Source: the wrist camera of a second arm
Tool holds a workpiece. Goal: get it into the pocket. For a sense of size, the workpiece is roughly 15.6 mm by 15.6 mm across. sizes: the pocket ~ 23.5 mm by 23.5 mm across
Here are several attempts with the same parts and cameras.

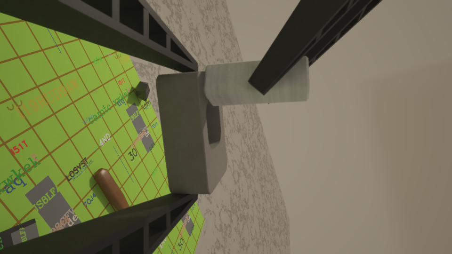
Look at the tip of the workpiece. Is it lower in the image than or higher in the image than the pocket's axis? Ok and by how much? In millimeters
Higher, 17.8 mm

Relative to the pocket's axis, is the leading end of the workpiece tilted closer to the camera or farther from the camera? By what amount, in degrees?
0 degrees

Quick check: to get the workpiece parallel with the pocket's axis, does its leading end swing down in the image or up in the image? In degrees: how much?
0 degrees

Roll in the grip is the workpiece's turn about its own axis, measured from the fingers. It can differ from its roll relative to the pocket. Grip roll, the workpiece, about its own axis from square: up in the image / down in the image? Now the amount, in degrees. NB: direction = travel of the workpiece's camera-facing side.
Up, 15 degrees

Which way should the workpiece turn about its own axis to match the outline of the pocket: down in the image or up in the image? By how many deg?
Down, 31 degrees
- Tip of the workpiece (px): (209, 85)

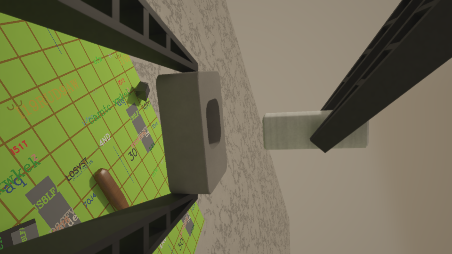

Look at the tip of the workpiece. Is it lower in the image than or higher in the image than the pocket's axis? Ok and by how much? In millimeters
Lower, 4.6 mm

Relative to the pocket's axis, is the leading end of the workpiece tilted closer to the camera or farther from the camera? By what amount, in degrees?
Closer, 1 degree

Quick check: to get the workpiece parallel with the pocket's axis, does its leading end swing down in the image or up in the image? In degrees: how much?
0 degrees

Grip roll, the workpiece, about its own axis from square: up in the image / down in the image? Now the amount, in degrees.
0 degrees

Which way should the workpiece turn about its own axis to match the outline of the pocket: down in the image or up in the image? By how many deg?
0 degrees
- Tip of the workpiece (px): (264, 131)
